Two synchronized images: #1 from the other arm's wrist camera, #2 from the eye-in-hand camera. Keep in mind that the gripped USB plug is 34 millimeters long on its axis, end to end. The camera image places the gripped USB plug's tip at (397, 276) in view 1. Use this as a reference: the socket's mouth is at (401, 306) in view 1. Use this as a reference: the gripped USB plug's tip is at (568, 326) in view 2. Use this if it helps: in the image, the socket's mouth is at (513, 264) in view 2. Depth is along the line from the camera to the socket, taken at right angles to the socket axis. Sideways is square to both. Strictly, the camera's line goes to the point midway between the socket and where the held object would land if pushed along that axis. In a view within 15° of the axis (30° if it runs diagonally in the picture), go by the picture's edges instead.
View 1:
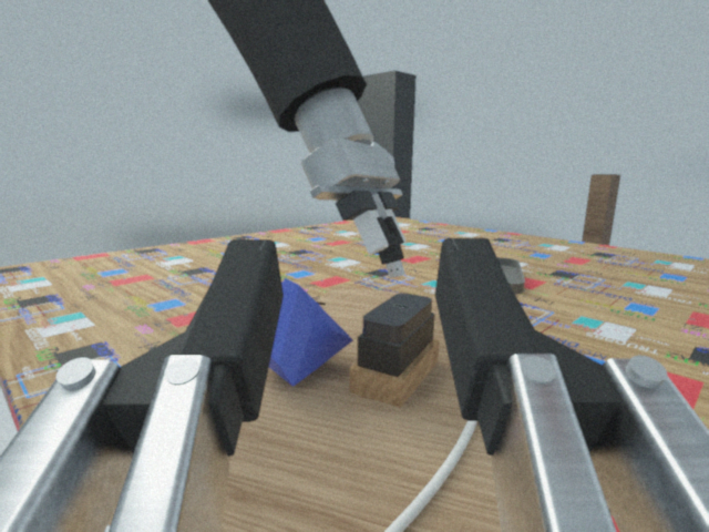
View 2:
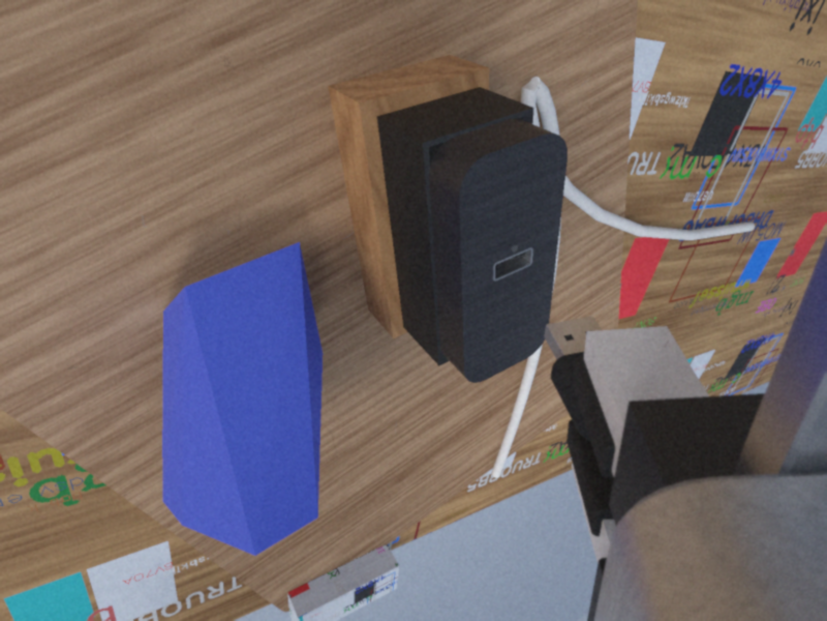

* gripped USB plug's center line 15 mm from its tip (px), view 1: (392, 258)
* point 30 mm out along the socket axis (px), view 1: (403, 270)
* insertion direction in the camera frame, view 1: [-0.01, 0.97, 0.25]
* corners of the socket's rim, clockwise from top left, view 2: (495, 264), (531, 248), (530, 263), (494, 279)
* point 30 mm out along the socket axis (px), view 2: (594, 322)
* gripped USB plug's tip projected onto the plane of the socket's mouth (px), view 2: (503, 277)
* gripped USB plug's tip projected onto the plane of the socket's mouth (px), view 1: (396, 306)
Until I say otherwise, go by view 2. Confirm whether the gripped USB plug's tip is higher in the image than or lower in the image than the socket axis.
lower
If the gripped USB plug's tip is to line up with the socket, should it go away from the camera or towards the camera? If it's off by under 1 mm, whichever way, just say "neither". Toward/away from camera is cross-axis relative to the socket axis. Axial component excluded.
neither
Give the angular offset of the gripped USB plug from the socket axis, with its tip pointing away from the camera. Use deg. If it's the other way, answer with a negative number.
11
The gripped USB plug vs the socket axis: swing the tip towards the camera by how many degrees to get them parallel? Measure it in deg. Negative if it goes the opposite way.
11
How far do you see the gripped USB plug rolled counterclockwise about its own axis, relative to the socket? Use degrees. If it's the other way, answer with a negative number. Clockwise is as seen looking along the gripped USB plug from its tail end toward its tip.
-1
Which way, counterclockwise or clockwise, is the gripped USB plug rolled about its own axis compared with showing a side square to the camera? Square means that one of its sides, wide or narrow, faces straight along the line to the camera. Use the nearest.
clockwise
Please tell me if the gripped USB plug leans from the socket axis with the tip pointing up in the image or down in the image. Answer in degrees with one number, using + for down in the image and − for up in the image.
-16
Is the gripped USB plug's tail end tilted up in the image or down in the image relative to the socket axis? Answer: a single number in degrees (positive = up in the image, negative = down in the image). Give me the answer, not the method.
-16
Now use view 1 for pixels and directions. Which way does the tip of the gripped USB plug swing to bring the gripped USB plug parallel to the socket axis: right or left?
left
